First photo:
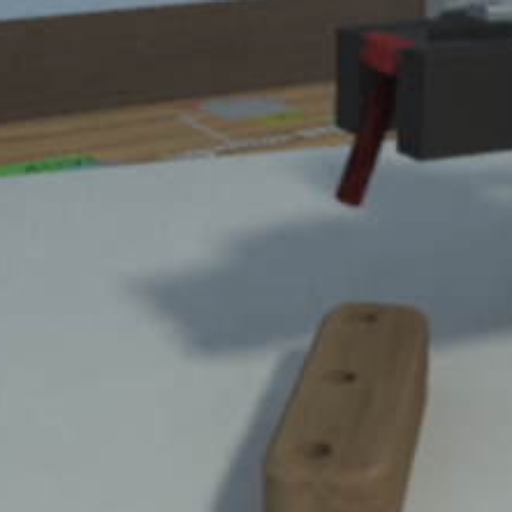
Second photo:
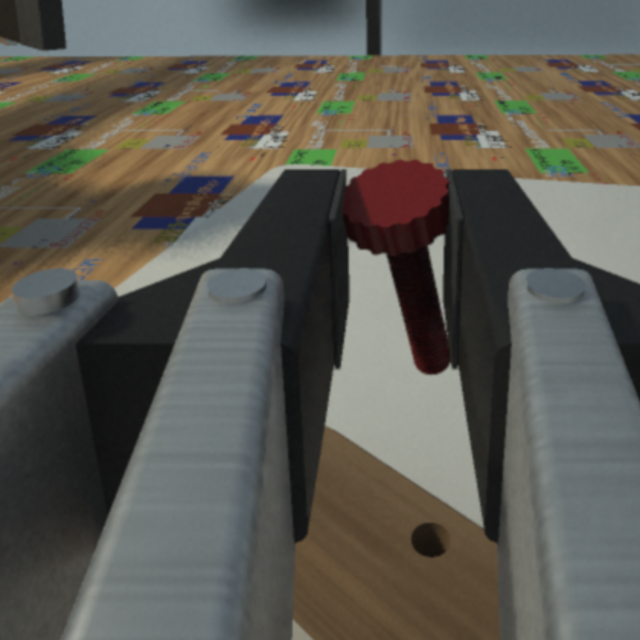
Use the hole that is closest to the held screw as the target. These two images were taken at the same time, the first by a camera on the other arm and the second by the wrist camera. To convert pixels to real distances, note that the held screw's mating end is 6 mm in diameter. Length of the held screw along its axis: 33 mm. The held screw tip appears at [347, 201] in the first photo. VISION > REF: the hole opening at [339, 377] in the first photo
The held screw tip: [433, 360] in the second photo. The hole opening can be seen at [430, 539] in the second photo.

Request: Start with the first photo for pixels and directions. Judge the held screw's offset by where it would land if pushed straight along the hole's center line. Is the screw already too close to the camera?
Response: No

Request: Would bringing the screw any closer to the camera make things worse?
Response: No

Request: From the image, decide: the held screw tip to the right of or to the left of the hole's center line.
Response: Right

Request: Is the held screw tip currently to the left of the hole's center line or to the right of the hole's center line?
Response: Right

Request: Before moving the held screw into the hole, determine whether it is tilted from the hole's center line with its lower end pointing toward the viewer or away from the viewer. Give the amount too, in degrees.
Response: Away, 1°

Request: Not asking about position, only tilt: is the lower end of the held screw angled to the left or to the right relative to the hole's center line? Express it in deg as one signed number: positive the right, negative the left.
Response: -18

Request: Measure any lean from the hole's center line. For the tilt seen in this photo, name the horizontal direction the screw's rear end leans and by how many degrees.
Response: Right, 18°
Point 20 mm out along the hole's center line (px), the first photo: [338, 287]
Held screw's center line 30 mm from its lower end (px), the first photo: [397, 59]
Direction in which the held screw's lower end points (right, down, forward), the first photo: [-0.33, 0.87, 0.37]
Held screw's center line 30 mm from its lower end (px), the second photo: [397, 208]
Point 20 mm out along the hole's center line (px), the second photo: [431, 446]
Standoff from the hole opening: 38 mm
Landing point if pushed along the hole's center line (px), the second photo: [430, 550]
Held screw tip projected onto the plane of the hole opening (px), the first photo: [348, 375]
